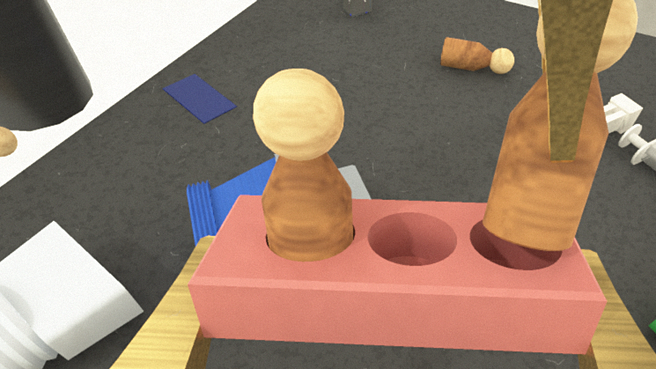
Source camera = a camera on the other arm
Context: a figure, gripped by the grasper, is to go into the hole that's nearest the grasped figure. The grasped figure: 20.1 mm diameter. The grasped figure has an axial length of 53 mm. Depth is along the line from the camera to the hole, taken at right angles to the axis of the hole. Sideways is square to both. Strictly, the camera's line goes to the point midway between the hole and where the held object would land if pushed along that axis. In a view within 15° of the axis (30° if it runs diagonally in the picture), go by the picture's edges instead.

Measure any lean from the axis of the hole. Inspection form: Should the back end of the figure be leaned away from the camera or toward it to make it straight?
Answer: The back end should be leaned 17° toward the camera.
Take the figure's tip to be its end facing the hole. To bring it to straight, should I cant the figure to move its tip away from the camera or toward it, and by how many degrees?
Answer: Tip away from the camera, 17°
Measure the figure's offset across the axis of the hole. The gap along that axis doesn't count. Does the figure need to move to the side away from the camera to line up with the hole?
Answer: Yes
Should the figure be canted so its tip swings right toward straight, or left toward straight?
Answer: Right
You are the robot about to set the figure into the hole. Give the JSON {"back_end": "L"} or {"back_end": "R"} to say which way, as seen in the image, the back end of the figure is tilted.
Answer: {"back_end": "R"}
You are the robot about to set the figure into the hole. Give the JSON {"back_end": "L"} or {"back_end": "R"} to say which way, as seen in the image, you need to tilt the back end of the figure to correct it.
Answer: {"back_end": "L"}
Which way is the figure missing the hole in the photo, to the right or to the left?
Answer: It's missing it to the right.
